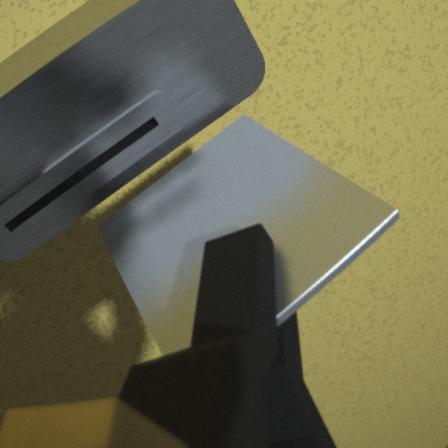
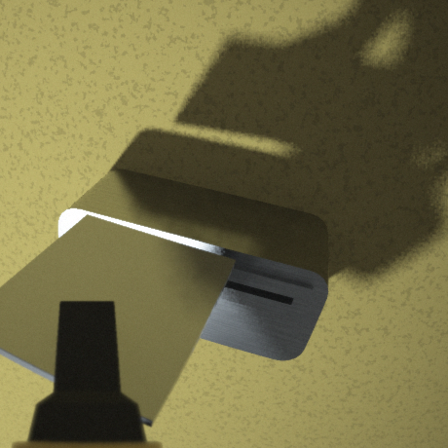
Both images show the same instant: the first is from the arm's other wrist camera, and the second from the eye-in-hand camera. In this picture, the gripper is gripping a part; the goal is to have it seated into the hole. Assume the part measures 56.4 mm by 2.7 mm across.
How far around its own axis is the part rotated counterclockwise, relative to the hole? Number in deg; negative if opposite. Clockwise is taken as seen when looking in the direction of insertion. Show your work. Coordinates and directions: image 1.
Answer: Across its leading end, its midline runs from (99, 229) to (245, 117)
Matched to the hole, that would run from (99, 229) to (245, 117)
So it's rolled about 0°
Answer: 0
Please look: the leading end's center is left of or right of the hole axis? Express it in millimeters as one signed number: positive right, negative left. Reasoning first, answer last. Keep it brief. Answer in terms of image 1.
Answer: Leading end at (173, 172), hole at (79, 175)
Gap along the axis ≈ 5.6 mm
Pushed straight in, it lands at (167, 165)
Its miss has a component of 83.9 px right
Scale that way ≈ 3.26 px/mm
Offset = 83.9 / 3.26 = 25.7 mm
Answer: 25.7
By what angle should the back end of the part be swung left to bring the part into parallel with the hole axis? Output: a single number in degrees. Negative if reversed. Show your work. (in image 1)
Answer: Leading end at (173, 172)
50 mm back along its center line: (252, 258)
If it were straight, that would be at (241, 267)
The difference has a component of 13.6 px right
At about 4.45 px/mm, that's 13.6 / 4.45 = 3.1 mm
Its back end leans asin(3.1 / 50) = 4° that way, so its leading end points left
Answer: 4
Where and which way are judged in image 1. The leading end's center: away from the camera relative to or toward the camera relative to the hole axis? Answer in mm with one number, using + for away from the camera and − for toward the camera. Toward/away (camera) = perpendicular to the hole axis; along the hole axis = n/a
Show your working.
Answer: Image 1: leading end at (173, 172), hole at (79, 175)
Image 2: leading end at (157, 238), hole at (218, 281)
Let g be the gap along the axis, d the offset away from image 1's camera, and s the offset to the right in image 1
s ≈ 25.7 mm
In image 1 it looks 7.5 mm out along the axis: 0.46 g + 0.88 d - 0.16 s = 7.5
In image 2 it looks -6.5 mm out along the axis: 0.6 g - 0.79 d - 0.06 s = -6.5
Solving: g = 5.4 mm, d = 10.4 mm
Answer: 10.4
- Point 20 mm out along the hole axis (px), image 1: (90, 208)
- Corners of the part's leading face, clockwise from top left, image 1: (97, 226), (243, 113), (247, 120), (102, 232)
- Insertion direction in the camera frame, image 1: [-0.43, -0.32, 0.84]
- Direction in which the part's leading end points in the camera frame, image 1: [-0.47, -0.28, 0.83]
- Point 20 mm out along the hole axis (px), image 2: (205, 315)
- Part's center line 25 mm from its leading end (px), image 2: (125, 277)
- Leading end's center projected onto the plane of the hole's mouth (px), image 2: (162, 231)
